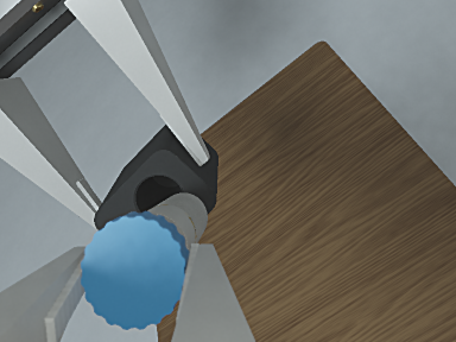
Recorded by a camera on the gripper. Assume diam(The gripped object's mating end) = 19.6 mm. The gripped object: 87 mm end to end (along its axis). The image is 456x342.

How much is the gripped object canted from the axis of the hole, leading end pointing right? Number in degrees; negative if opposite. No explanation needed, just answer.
7
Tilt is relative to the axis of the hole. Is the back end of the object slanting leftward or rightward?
It slants leftward.
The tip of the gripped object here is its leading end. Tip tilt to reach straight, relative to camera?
16° toward the camera.
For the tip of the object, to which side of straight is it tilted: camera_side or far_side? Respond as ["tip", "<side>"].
["tip", "far_side"]
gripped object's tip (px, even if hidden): [183, 217]
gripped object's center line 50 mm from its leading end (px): [161, 240]
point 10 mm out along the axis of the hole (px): [155, 209]
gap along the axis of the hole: 8.8 mm
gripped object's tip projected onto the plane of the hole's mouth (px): [185, 208]
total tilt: 18°
